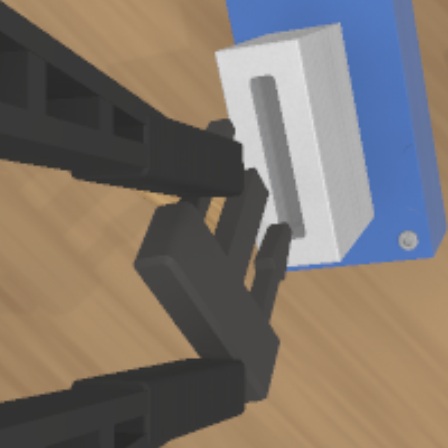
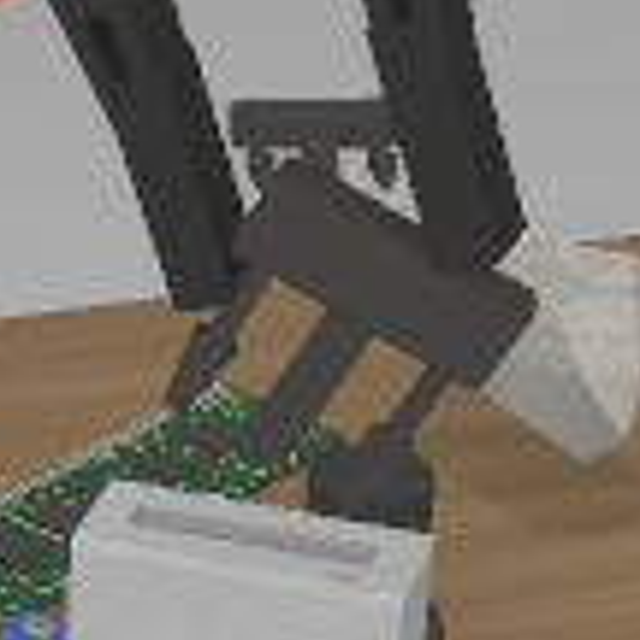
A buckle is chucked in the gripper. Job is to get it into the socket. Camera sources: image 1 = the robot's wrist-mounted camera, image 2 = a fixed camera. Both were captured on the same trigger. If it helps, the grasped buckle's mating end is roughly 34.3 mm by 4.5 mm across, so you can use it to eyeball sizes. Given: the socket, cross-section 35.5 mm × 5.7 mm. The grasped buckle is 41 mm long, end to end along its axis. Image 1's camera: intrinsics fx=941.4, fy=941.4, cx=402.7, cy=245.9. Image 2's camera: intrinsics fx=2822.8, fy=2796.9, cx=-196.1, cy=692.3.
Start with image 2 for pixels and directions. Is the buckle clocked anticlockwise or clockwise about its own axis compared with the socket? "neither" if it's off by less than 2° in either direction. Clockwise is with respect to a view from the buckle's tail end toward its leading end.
anticlockwise
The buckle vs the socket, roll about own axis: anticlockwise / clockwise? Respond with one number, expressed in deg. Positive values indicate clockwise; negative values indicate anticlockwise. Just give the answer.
-5
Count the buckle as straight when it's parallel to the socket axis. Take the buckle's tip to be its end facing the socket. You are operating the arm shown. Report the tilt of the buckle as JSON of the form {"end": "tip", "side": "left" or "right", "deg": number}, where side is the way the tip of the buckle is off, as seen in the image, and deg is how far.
{"end": "tip", "side": "left", "deg": 26}
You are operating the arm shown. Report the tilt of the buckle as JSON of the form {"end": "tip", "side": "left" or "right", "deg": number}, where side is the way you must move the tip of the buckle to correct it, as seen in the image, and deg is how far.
{"end": "tip", "side": "right", "deg": 26}
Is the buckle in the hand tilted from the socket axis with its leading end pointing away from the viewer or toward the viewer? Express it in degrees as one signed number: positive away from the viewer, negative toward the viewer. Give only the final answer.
7
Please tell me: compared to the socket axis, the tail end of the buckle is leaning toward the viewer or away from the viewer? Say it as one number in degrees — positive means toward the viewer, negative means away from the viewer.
7
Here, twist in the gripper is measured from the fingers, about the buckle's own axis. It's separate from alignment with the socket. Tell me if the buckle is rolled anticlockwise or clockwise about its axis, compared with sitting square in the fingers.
anticlockwise
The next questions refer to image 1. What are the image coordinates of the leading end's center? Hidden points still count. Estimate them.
[252, 180]
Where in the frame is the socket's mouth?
[278, 159]
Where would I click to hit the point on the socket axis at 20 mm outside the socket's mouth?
[245, 183]
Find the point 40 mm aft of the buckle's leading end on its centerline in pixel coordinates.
[204, 337]
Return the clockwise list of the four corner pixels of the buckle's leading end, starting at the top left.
[207, 122], [229, 117], [293, 233], [273, 236]
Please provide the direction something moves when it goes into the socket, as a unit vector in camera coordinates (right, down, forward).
[0.19, -0.32, 0.93]
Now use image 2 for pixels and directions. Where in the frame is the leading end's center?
[260, 452]
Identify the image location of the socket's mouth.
[251, 535]
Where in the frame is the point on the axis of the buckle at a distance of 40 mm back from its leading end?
[410, 234]
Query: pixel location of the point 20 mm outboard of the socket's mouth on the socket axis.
[259, 412]
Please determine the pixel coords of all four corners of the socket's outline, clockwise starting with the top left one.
[138, 504], [380, 547], [370, 567], [126, 523]
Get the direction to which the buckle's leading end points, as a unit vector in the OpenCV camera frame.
[-0.38, 0.65, 0.66]
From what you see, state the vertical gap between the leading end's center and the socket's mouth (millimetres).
14 mm
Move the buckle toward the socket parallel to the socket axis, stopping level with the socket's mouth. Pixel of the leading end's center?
[255, 539]
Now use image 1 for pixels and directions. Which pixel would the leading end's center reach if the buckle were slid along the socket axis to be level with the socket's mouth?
[275, 163]
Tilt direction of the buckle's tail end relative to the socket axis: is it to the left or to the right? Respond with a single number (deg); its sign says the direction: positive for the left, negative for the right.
-4
